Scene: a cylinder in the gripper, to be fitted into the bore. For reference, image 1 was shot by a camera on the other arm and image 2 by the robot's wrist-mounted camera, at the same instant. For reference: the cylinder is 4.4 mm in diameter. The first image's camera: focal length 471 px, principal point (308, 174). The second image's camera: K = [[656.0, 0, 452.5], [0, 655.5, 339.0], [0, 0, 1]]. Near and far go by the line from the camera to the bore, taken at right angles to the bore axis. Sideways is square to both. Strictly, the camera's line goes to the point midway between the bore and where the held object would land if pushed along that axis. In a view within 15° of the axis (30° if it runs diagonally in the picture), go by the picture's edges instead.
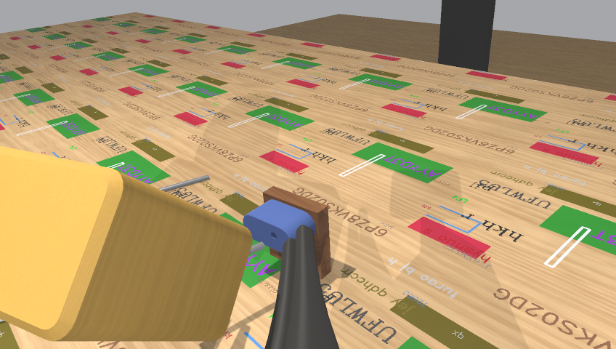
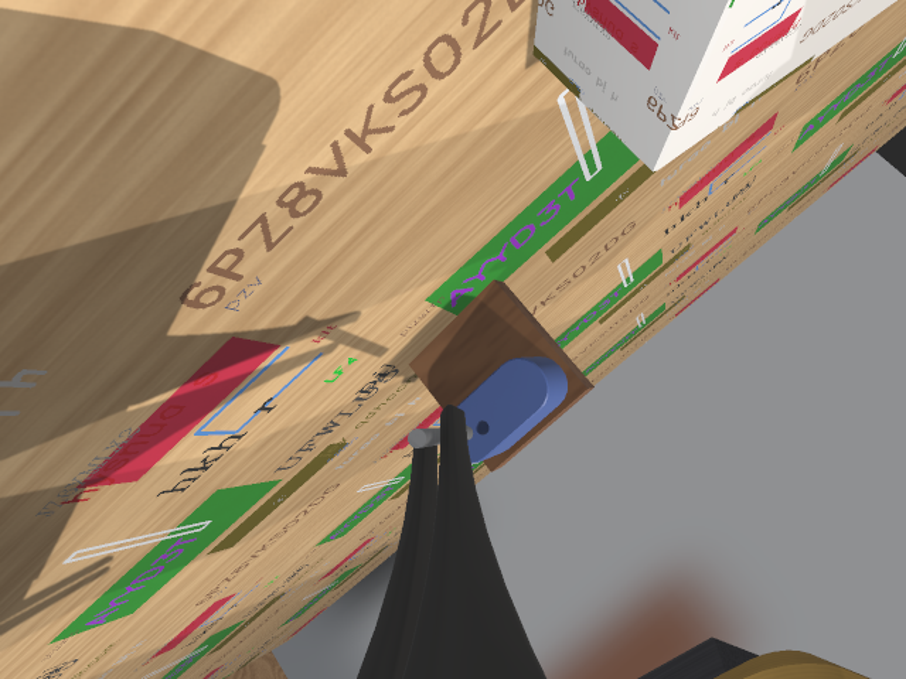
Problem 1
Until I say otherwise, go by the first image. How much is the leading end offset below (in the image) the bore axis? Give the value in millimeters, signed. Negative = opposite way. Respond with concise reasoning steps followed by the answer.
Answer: Leading end at (262, 245), bore at (273, 235)
Gap along the axis ≈ 10.7 mm
Pushed straight in, it lands at (275, 236)
Its miss has a component of 1.5 px down in the image
Scale that way ≈ 1.65 px/mm
Offset = 1.5 / 1.65 = 0.9 mm
So: 0.9
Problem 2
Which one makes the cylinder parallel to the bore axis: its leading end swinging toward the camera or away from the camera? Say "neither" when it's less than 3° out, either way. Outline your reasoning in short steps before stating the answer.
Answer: Leading end at (262, 245)
10 mm back along its center line: (248, 251)
If it were straight, that would be at (250, 253)
The difference has a component of 1.2 px away from the camera
At about 0.9 px/mm, that's 1.2 / 0.9 = 1.3 mm
Its back end leans asin(1.3 / 10) = 7° that way, so its leading end points toward the camera
So: Away
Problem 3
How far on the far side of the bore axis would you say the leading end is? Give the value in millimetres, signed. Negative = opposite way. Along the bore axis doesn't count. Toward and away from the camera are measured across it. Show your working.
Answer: The first image: leading end at (262, 245), bore at (273, 235)
The second image: leading end at (466, 433), bore at (482, 427)
Let g be the gap along the axis, d the offset away from the first image's camera, and s the offset downward in the first image
s ≈ 0.9 mm
In the first image it looks 8.5 mm out along the axis: 0.83 g + 0.56 d = 8.5
In the second image it looks 0.1 mm across the axis (down is positive): -0.91 d - 0.41 s = 0.1
Solving: g = 10.6 mm, d = -0.5 mm
So: -0.5
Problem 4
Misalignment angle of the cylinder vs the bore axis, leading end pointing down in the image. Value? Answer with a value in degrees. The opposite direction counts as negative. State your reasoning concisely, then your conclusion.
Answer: Leading end at (262, 245)
10 mm back along its center line: (248, 251)
If it were straight, that would be at (250, 253)
The difference has a component of 3.5 px up in the image
At about 1.73 px/mm, that's 3.5 / 1.73 = 2.0 mm
Its back end leans asin(2.0 / 10) = 12° that way, so its leading end points down in the image
So: 12
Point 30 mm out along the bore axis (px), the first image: (237, 260)
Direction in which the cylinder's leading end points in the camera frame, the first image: [0.80, -0.26, 0.54]
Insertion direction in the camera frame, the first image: [0.64, -0.39, 0.67]
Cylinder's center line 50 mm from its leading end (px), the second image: (424, 437)
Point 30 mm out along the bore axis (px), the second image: (441, 439)
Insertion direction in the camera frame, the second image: [0.42, 0.01, 0.91]
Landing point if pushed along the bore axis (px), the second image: (479, 429)
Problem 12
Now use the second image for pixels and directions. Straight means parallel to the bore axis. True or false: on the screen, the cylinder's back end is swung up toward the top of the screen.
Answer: True
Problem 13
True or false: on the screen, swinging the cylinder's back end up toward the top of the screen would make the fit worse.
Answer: True
